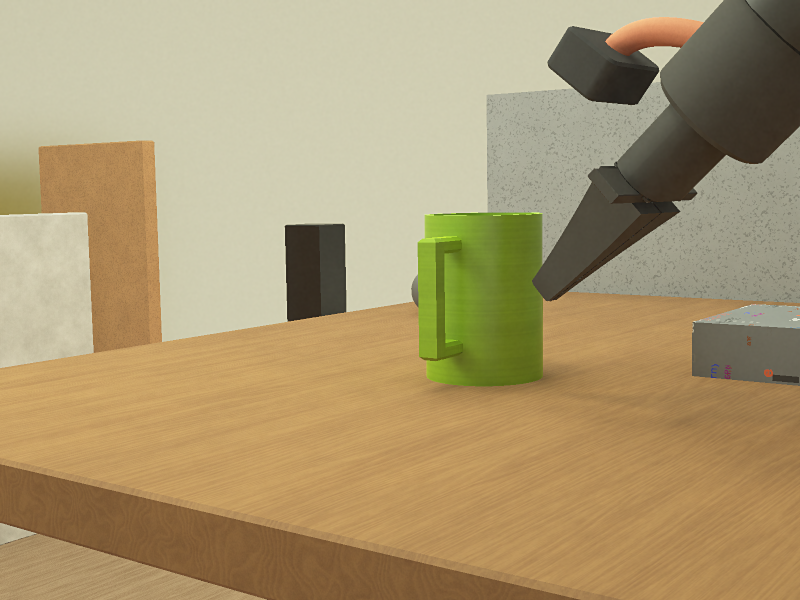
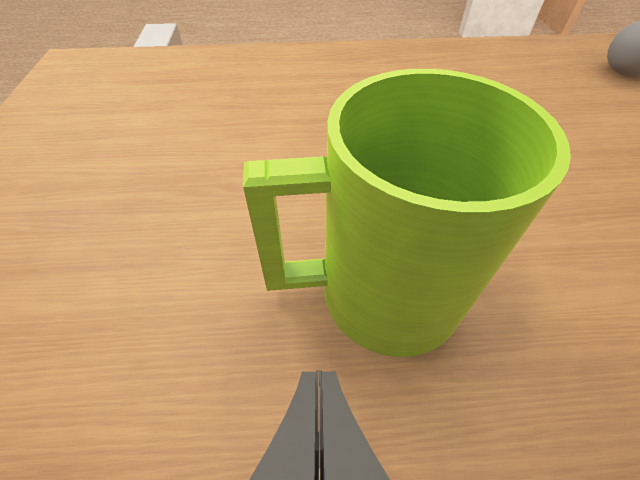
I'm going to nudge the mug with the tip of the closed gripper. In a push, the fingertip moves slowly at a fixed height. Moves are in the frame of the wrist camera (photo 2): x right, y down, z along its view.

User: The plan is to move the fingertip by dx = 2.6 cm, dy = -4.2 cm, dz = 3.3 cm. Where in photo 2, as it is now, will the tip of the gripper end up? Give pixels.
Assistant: [388, 242]

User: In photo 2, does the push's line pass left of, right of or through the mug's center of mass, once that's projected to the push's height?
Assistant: Through it

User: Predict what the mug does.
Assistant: It slides along with almost no turn.

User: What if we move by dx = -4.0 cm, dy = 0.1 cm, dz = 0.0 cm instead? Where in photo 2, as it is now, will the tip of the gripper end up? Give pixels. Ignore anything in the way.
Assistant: [176, 396]

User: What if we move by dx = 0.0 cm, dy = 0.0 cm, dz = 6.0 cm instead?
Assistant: [319, 336]
